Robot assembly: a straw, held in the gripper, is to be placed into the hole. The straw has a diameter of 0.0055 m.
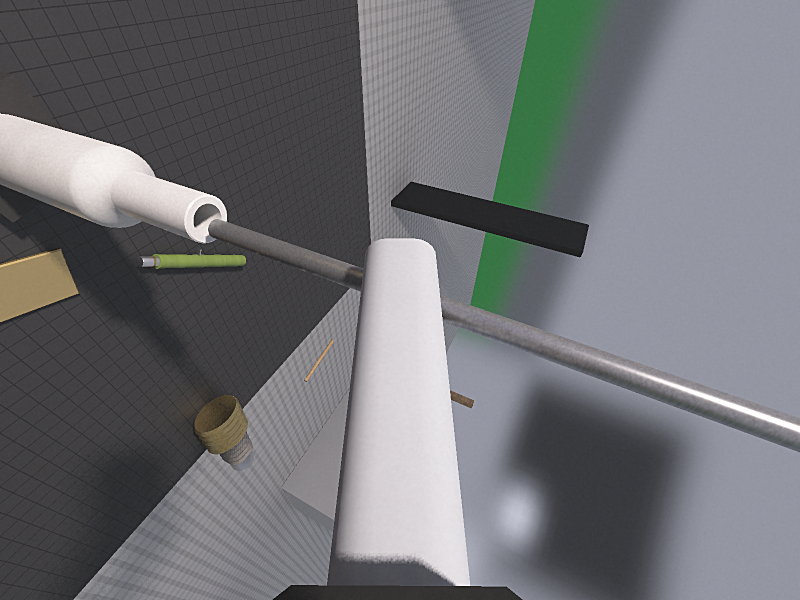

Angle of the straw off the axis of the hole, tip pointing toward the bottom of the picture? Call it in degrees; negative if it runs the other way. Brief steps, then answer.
Tip at (216, 228)
50 mm back along its center line: (371, 283)
If it were straight, that would be at (371, 283)
The difference has a component of 0.0 px toward the top of the picture
At about 4.22 px/mm, that's 0.0 / 4.22 = 0.0 mm
Its back end leans asin(0.0 / 50) = 0° that way
=> 0
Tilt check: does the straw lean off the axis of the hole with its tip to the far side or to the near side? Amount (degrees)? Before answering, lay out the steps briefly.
If it were straight, the straw would be seen about 43° from end-on
It's seen about 43° from end-on
Its back end leans 43 - 43 = 0°
=> 0°
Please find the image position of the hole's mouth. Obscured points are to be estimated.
(207, 219)
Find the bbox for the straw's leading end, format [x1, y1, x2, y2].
[208, 219, 224, 238]
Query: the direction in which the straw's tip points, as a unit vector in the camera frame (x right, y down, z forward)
[-0.89, -0.32, 0.31]
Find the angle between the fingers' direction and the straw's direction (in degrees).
64°
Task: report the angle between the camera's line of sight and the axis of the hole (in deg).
42°
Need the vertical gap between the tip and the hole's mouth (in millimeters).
3.8 mm
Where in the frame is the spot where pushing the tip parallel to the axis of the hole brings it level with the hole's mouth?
(206, 225)
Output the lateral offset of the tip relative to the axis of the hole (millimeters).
1.5 mm
